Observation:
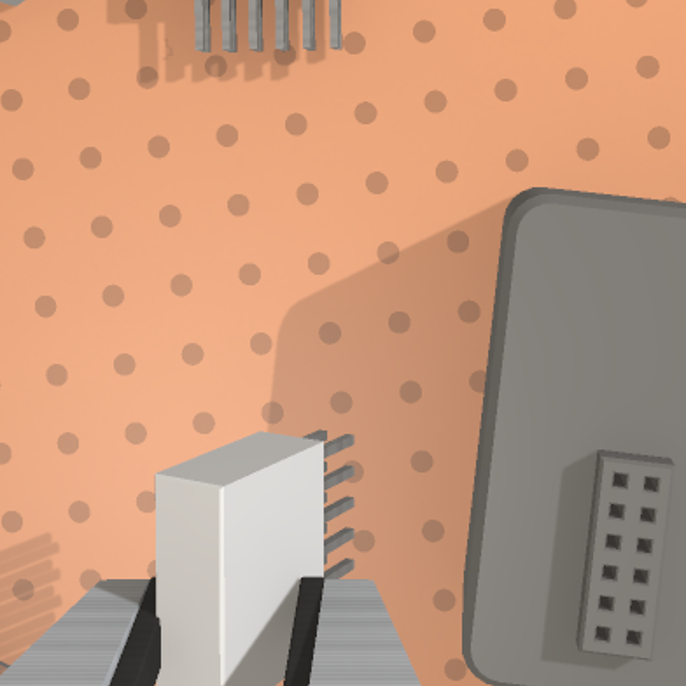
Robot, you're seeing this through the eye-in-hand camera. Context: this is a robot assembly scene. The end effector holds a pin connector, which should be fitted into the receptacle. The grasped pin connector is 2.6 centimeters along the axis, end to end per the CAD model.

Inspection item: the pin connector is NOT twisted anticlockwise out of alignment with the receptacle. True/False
False

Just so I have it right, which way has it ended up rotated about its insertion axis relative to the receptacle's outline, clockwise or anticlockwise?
Anticlockwise

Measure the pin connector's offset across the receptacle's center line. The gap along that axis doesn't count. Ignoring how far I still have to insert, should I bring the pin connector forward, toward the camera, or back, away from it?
I should bring it back.

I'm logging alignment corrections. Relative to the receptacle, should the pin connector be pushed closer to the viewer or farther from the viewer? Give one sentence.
It should be pushed farther from the viewer.

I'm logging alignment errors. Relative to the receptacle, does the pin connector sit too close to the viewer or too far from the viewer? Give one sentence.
It sits too close to the viewer.

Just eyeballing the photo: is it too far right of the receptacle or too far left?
It's too far left.

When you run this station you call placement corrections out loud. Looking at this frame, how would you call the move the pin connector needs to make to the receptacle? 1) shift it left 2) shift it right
2

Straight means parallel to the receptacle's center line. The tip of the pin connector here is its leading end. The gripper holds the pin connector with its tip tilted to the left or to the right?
The tip is tilted to the right.

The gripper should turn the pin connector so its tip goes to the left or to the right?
So the tip goes to the left.
